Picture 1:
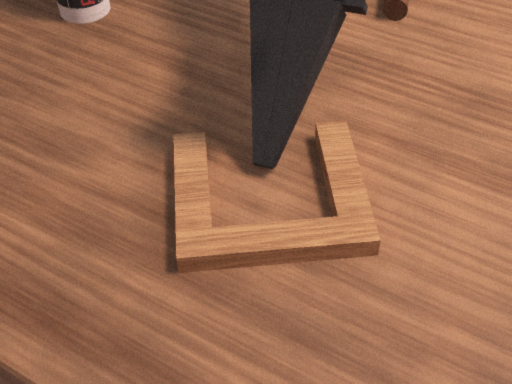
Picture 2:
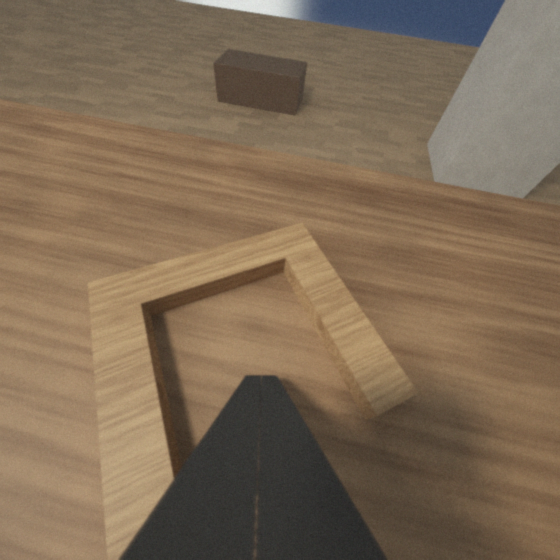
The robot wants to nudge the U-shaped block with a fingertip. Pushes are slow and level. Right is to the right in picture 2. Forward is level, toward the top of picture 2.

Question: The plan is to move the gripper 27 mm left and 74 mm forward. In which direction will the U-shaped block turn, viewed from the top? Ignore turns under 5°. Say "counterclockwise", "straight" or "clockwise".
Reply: straight
